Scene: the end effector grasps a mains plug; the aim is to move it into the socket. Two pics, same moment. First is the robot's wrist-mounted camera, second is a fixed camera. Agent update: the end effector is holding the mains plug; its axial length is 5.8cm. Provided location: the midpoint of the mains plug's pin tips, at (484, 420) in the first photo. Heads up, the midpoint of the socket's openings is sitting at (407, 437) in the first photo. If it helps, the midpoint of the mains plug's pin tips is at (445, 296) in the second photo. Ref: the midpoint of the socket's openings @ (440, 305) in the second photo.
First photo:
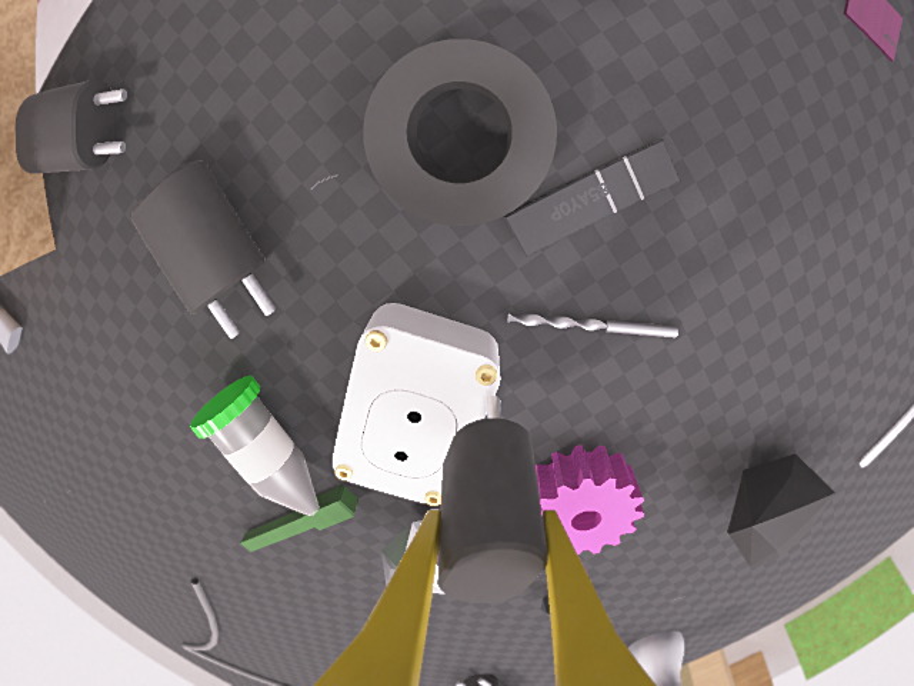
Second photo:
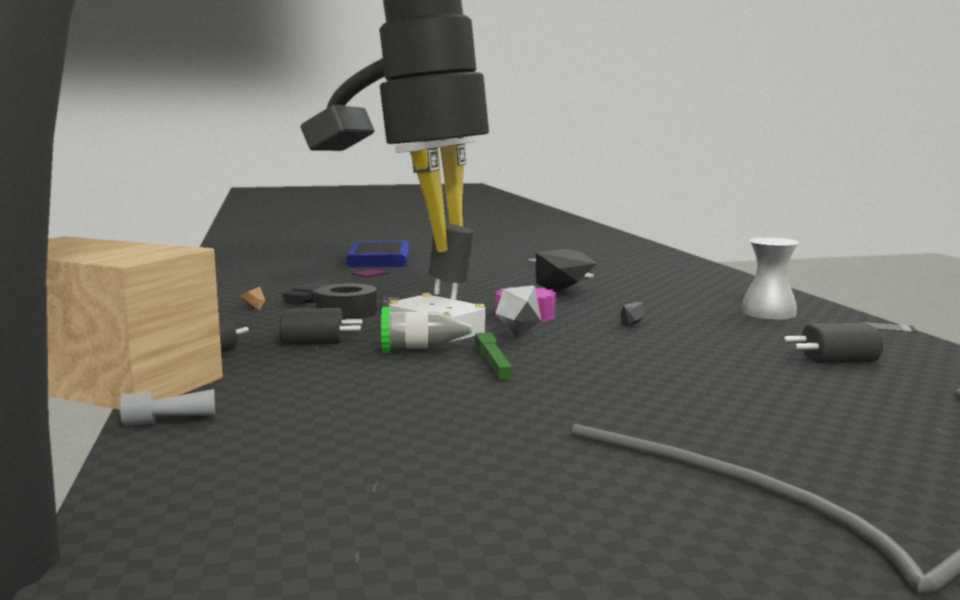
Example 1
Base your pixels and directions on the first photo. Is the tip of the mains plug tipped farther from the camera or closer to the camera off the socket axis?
Closer

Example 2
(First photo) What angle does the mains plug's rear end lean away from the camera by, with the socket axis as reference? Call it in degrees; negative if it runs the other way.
7

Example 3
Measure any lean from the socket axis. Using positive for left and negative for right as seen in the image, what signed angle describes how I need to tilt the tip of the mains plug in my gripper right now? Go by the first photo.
-3°

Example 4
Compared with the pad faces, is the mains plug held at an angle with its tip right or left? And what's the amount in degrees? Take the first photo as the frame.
Left, 3 degrees

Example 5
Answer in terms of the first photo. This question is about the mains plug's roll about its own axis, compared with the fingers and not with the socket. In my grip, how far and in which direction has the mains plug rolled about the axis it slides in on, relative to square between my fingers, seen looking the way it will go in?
19° clockwise

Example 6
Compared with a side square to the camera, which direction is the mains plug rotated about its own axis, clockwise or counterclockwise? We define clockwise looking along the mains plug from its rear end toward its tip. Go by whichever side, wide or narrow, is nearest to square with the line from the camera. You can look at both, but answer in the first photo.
Clockwise

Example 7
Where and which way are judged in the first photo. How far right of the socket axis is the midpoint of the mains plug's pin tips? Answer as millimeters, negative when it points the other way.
25.5

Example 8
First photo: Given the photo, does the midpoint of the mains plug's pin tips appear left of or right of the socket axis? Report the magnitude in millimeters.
Right, 25.5 mm

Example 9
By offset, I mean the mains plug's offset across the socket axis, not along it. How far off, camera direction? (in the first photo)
12.4 mm too close to the camera.
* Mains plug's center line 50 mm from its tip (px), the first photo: (490, 552)
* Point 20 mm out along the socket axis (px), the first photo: (398, 476)
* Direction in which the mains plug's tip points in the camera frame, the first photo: [0.01, -0.56, 0.83]
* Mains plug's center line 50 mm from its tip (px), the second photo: (452, 236)
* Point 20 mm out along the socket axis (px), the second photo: (440, 281)
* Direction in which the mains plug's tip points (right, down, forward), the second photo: [-0.13, 0.96, 0.23]
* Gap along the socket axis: 1.4 mm
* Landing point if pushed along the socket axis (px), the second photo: (445, 298)
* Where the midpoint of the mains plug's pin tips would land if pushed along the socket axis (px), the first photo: (484, 417)

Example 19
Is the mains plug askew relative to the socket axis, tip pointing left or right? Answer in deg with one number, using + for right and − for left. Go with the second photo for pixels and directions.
-7
